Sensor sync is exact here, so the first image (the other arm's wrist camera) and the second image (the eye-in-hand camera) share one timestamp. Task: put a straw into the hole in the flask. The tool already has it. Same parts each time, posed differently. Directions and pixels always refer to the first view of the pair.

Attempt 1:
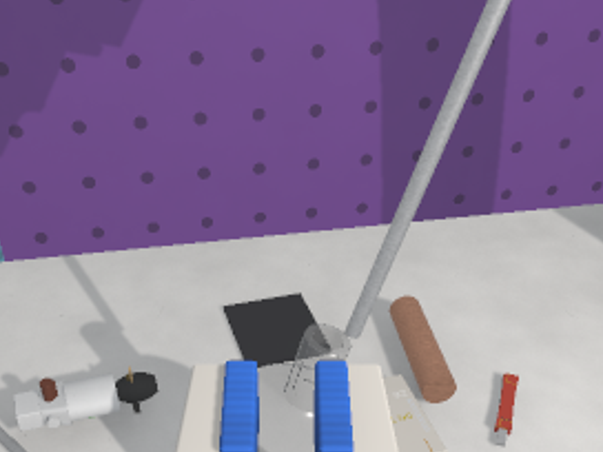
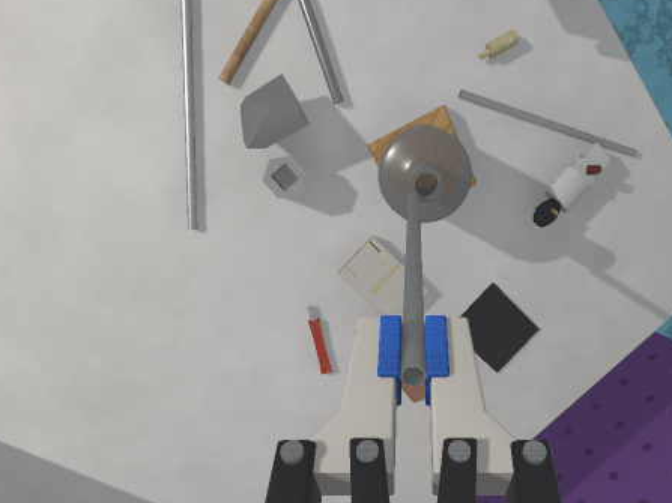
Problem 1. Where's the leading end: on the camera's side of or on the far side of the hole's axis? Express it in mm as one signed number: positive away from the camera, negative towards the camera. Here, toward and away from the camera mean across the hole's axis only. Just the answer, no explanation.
5
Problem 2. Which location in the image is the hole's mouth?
(328, 338)

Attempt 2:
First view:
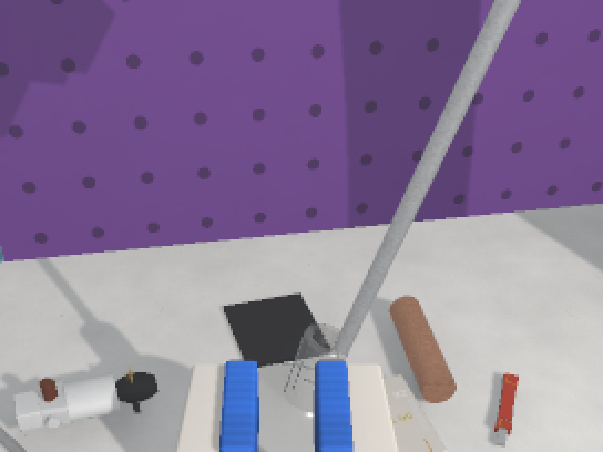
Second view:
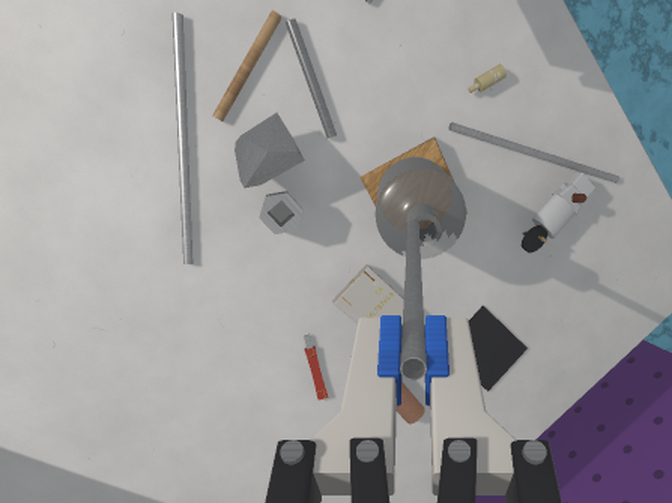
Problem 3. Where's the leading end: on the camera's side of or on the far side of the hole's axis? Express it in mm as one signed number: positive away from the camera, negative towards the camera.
-5
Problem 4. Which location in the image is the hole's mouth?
(328, 338)

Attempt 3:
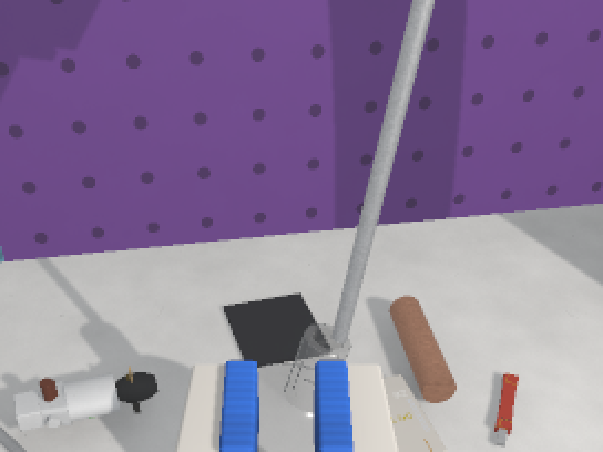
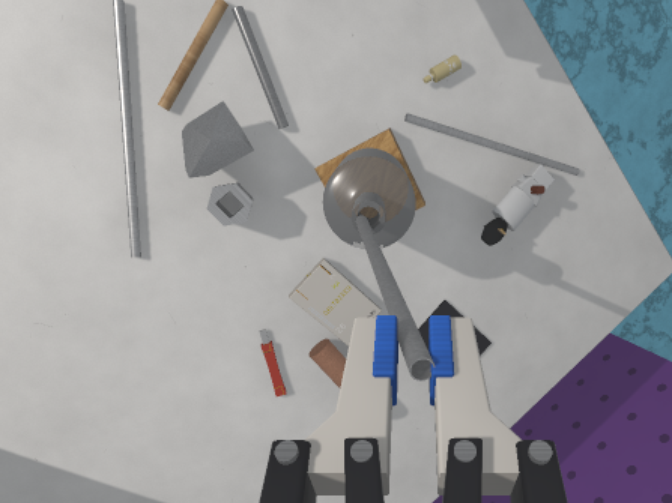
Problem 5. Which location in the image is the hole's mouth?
(328, 338)
